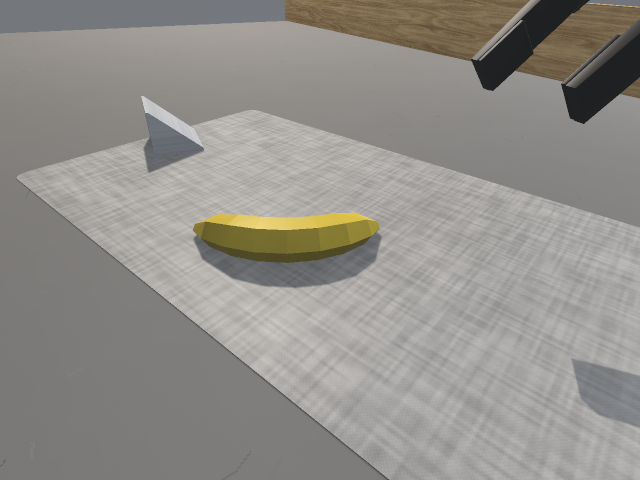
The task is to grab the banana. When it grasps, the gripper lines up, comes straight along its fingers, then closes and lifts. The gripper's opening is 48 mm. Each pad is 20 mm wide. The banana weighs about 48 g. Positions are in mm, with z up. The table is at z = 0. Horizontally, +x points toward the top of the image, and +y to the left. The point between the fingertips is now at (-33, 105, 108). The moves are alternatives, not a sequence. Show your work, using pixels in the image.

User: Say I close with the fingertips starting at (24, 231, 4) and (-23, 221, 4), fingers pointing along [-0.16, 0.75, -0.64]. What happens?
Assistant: Open fingertips: (273, 212) and (282, 250)
Their height above the table: 4 mm
Way in: a finger hits the banana at (343, 224).
Answer: A finger hits the banana on the way in.

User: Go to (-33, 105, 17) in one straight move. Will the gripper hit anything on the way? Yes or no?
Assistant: Path of the gripper's tip: (522, 88) to (475, 245)
Height above the table: 108 mm to 17 mm
Nothing is in the way.
Answer: No
